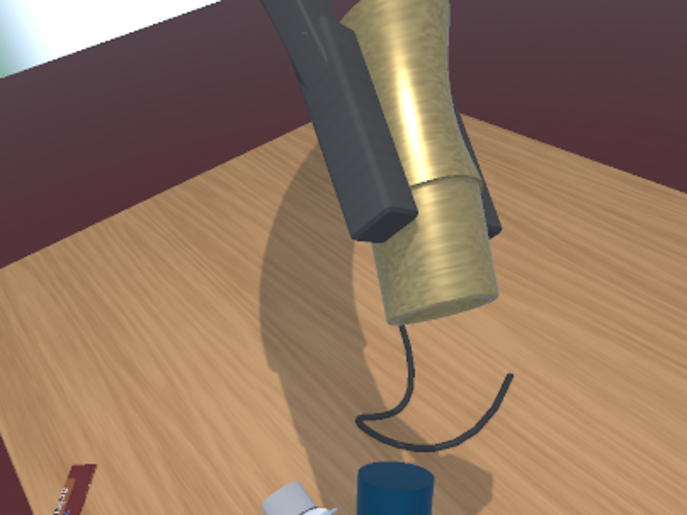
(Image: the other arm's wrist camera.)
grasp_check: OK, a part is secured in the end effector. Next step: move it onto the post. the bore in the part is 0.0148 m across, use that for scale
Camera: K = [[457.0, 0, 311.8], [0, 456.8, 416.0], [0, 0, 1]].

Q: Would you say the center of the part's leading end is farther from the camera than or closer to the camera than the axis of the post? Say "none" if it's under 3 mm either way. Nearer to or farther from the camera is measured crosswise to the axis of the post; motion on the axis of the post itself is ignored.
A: farther

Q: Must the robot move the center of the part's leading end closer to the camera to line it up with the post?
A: yes

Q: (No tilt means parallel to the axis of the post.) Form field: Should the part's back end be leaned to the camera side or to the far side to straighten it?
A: The back end should be leaned 10° to the camera side.

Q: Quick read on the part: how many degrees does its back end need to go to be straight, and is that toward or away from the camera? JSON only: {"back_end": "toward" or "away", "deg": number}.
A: {"back_end": "toward", "deg": 10}

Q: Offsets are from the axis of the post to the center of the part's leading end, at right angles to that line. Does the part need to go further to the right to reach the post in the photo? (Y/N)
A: N

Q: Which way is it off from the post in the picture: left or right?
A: Right
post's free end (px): [395, 474]
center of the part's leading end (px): [441, 311]
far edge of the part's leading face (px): [441, 317]
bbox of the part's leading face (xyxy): [387, 295, 499, 325]
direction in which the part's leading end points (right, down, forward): [0.20, 0.98, 0.04]
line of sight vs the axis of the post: 68 degrees
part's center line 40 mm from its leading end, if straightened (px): [465, 30]
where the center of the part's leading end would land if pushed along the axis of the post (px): [428, 470]
